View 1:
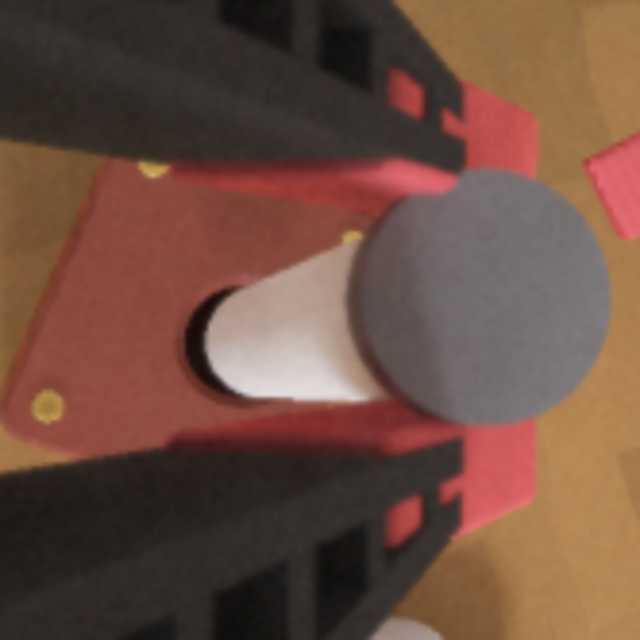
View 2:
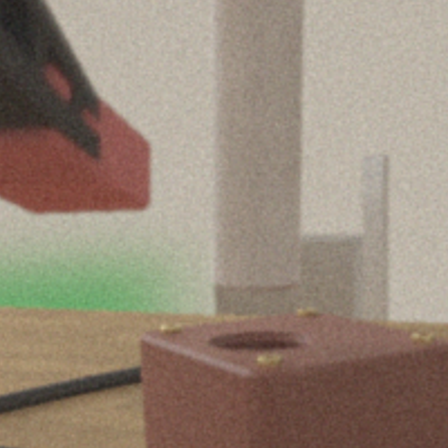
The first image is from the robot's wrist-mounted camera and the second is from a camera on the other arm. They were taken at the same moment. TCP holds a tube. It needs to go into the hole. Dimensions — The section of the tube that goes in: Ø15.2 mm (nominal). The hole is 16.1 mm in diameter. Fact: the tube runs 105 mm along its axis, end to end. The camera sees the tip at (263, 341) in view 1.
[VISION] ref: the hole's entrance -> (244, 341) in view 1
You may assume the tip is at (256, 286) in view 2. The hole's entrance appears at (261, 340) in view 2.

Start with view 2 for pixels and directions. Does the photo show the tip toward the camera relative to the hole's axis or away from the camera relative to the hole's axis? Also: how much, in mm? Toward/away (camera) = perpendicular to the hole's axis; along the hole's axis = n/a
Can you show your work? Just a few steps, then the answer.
Tip at (256, 286), hole at (261, 340)
Gap along the axis ≈ 9.6 mm
Pushed straight in, it lands at (257, 341)
Its miss has a component of 0.8 px toward the camera
Scale that way ≈ 1.05 px/mm
Offset = 0.8 / 1.05 = 0.8 mm
So: toward, 0.8 mm
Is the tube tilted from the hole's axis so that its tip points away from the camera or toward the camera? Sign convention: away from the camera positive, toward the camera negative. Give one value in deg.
0
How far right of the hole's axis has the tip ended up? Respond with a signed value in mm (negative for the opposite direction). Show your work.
Tip at (256, 286), hole at (261, 340)
Gap along the axis ≈ 9.6 mm
Pushed straight in, it lands at (257, 341)
Its miss has a component of 3.8 px left
Scale that way ≈ 5.73 px/mm
Offset = 3.8 / 5.73 = 0.7 mm
So: -0.7
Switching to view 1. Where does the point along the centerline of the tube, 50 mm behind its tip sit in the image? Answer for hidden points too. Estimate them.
(335, 327)
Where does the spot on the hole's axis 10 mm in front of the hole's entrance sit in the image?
(256, 340)
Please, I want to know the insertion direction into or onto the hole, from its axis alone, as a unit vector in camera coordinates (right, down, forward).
[-0.42, 0.04, 0.90]
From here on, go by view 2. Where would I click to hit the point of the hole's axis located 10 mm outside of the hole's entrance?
(260, 283)
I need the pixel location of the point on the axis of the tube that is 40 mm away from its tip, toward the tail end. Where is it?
(257, 42)
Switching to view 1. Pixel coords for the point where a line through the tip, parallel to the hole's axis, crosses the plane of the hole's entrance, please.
(251, 341)
